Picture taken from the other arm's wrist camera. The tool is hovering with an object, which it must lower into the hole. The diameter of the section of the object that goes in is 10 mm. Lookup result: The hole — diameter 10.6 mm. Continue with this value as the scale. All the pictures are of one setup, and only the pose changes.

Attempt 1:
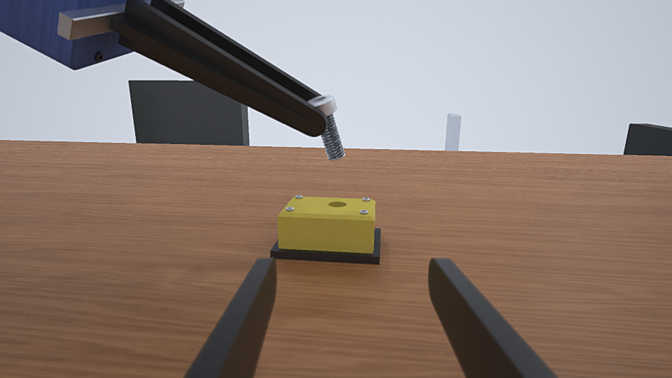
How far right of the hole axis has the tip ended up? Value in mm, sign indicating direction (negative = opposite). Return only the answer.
0
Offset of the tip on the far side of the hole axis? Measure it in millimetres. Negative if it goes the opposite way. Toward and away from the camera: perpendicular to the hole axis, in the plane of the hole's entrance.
-1
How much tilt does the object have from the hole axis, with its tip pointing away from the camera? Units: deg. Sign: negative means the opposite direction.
12
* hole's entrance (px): (337, 204)
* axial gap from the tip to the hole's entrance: 27 mm

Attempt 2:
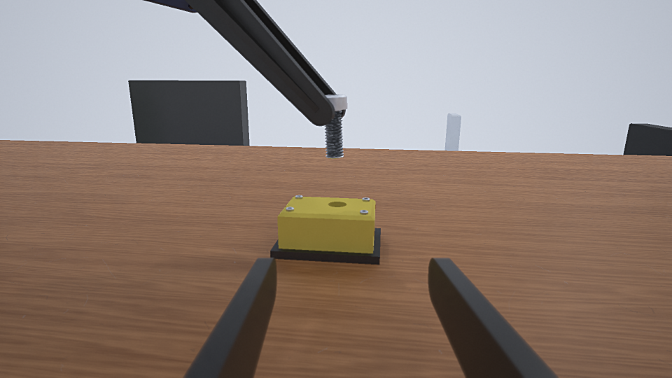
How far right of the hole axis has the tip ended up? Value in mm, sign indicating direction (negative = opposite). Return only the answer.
-2
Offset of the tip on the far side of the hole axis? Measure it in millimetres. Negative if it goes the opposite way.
-2
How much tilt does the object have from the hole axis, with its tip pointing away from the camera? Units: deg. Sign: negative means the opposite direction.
0
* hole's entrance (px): (337, 204)
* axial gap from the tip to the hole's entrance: 27 mm

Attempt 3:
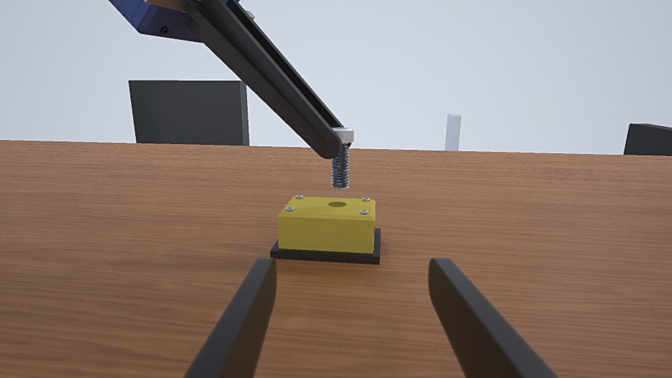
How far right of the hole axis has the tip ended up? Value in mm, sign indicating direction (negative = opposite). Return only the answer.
2
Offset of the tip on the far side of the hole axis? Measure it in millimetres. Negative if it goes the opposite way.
0
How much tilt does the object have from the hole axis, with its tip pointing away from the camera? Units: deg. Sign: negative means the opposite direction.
-3
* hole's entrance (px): (337, 204)
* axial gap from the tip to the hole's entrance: 10 mm

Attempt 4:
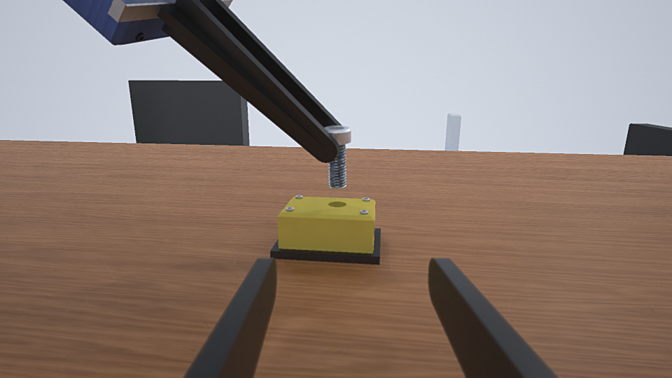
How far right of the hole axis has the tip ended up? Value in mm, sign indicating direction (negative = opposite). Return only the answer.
0
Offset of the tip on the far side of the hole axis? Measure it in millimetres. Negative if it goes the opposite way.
0
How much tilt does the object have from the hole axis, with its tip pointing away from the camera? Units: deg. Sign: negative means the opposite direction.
6
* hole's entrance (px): (337, 204)
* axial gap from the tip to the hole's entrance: 11 mm
